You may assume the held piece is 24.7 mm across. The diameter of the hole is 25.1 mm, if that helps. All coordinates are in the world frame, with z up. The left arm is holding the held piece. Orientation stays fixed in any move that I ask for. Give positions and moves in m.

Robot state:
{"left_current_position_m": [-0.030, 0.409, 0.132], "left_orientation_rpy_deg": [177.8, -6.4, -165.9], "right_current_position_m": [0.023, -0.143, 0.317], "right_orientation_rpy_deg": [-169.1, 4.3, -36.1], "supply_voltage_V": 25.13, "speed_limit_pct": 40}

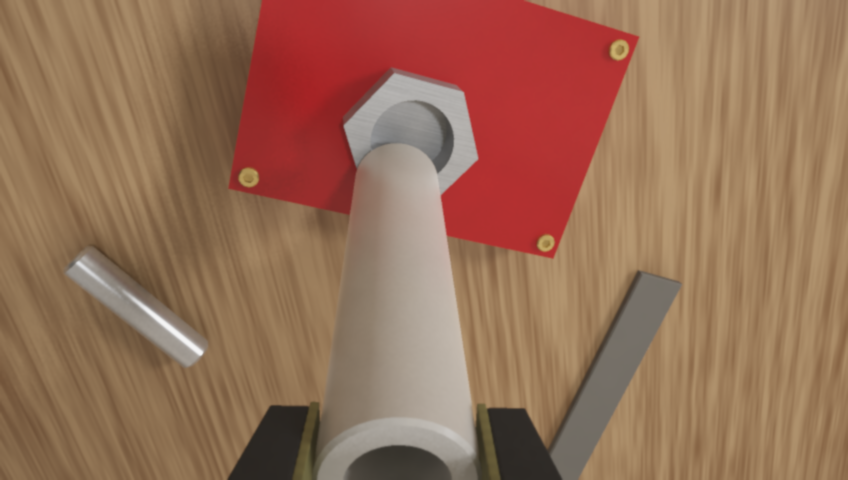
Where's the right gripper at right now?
[0.023, -0.143, 0.317]
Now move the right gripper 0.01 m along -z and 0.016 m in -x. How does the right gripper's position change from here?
[-0.016, 0.000, -0.010]
